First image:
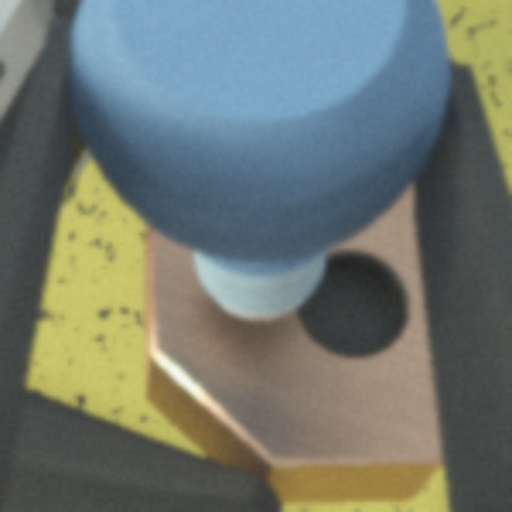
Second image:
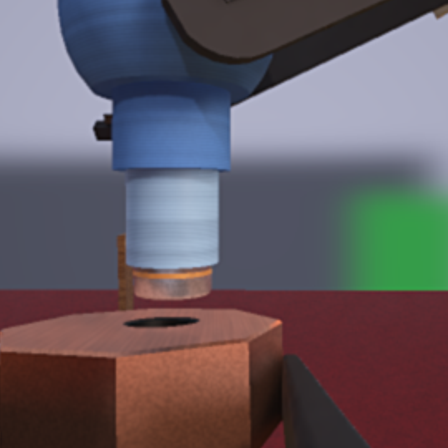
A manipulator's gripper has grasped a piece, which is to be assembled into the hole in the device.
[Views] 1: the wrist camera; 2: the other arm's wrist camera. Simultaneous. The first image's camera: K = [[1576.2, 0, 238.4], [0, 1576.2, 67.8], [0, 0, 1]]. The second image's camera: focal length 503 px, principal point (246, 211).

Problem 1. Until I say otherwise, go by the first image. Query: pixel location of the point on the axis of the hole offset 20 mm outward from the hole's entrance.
(375, 247)
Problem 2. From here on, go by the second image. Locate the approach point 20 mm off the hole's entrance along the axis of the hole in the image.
(160, 232)
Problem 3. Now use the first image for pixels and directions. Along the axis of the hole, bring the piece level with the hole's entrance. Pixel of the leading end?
(254, 291)
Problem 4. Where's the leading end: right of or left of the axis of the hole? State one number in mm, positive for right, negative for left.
-13.9
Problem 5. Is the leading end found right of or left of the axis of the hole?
left
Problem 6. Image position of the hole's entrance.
(352, 302)
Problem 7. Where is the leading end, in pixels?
(260, 270)
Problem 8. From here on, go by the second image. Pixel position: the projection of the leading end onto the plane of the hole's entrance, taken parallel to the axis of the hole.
(173, 331)
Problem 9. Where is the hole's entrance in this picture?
(162, 321)
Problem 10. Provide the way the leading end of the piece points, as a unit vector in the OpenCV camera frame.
[0.00, 1.00, 0.03]
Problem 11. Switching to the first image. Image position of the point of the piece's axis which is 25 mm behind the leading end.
(259, 190)
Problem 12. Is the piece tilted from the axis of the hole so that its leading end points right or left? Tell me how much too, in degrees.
6° right
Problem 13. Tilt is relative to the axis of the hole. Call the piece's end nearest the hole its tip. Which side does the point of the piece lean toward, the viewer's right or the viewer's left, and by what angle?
The viewer's right, 6°
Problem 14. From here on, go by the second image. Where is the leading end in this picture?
(172, 292)
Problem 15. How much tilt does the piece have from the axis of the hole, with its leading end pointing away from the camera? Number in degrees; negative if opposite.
6
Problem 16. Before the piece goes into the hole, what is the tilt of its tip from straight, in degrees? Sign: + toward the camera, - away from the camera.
-6°
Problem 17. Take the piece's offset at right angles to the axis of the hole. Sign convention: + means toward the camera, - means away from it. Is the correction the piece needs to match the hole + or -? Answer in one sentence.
The correction is -.
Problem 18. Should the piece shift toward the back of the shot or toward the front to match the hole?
Toward the back
